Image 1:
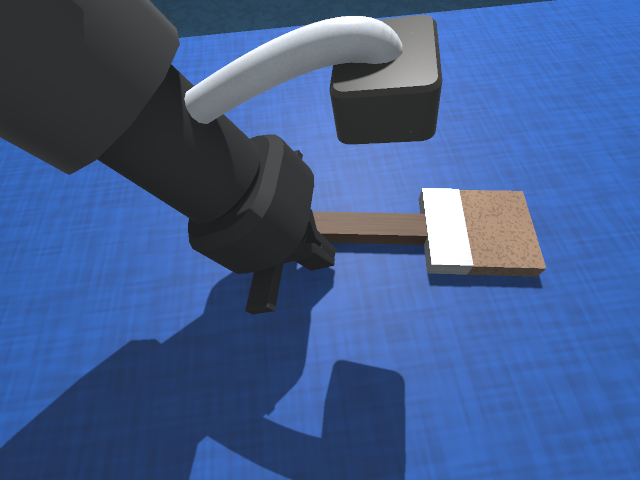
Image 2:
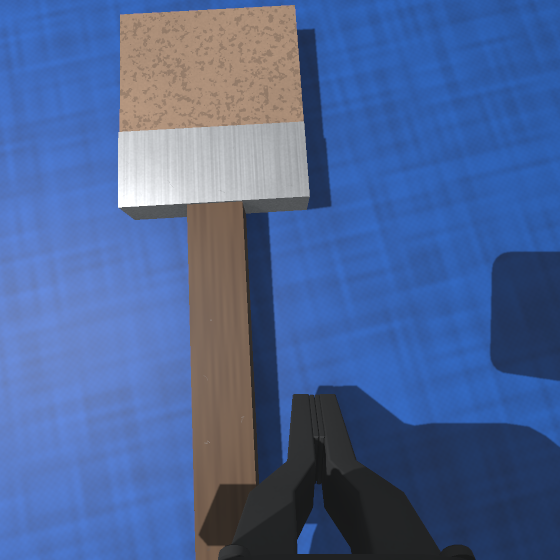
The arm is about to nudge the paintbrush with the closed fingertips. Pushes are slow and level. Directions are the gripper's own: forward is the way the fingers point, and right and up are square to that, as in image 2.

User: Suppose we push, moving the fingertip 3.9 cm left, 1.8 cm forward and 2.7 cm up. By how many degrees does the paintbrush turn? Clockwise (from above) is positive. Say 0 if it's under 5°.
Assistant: 17

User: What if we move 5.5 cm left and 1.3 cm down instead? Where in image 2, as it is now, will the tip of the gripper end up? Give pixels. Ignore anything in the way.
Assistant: [140, 447]

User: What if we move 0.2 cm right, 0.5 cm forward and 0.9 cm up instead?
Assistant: [320, 384]
